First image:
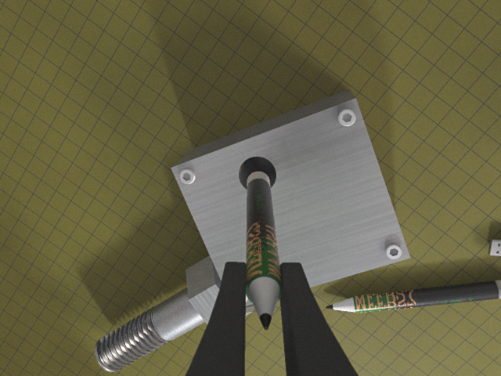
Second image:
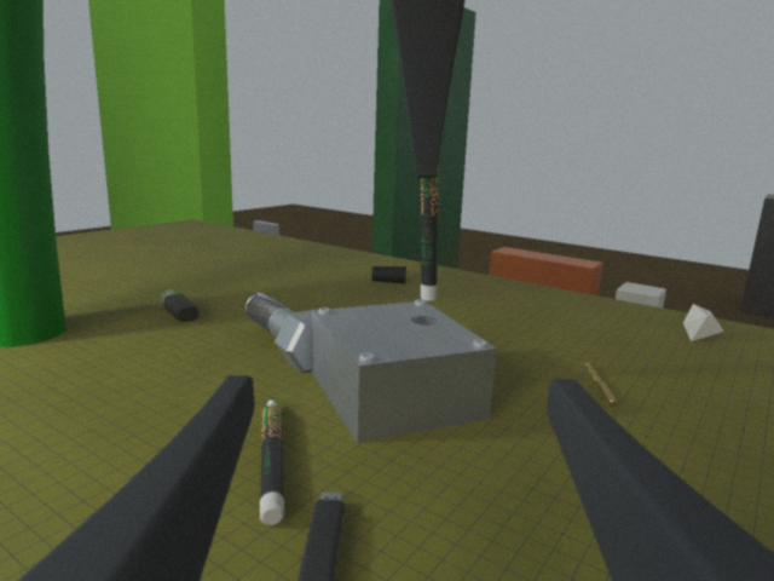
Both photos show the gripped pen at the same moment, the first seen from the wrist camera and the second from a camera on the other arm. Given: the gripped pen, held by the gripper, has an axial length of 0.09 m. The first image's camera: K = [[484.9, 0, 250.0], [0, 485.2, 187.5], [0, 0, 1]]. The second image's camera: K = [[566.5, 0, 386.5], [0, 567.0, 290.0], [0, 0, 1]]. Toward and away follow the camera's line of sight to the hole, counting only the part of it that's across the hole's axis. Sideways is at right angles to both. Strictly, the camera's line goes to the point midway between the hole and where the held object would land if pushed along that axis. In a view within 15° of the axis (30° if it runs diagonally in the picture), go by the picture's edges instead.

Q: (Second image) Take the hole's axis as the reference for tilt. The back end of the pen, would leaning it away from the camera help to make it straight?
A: Yes

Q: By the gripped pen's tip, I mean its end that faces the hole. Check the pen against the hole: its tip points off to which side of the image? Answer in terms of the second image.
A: Right

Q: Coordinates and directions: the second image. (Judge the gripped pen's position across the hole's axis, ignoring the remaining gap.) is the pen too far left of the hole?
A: no

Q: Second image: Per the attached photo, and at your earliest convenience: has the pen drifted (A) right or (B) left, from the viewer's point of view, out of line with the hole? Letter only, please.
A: A

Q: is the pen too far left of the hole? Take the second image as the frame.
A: no

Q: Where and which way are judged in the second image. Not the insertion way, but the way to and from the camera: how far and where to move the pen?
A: 1.7 mm farther from the camera
